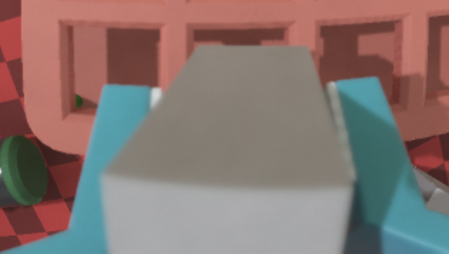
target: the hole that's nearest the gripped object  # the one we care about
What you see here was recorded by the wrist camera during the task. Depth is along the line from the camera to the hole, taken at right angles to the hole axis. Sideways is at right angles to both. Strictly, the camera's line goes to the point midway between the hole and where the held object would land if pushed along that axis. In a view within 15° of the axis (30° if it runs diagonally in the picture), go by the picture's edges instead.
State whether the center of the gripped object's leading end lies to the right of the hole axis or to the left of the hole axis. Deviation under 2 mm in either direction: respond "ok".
ok

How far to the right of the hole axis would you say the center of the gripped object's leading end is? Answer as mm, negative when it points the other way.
0

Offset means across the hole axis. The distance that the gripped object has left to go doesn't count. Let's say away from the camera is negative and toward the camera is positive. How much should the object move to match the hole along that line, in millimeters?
+1 mm

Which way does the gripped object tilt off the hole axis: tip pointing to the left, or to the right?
right

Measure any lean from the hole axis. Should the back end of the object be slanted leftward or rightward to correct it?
It should be slanted rightward.
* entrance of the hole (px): (242, 76)
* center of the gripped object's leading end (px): (252, 95)
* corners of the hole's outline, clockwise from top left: (193, 30), (290, 28), (287, 118), (193, 121)
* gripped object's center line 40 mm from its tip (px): (235, 202)
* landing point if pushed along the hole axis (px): (245, 79)
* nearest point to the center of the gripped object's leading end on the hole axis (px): (248, 92)
